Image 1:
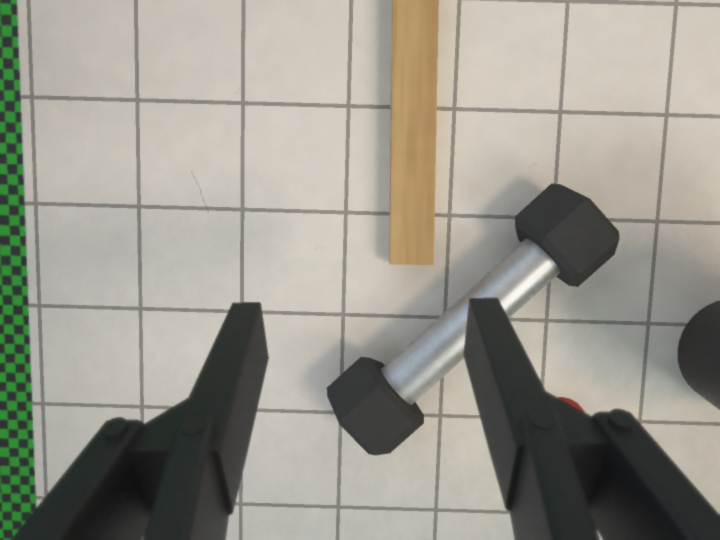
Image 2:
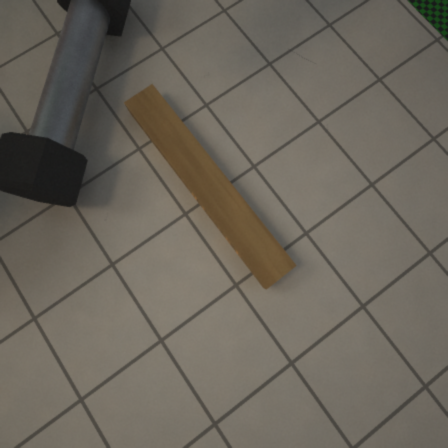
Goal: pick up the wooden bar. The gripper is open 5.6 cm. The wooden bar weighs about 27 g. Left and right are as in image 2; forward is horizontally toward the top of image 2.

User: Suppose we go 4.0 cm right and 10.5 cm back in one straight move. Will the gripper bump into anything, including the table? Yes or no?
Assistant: No
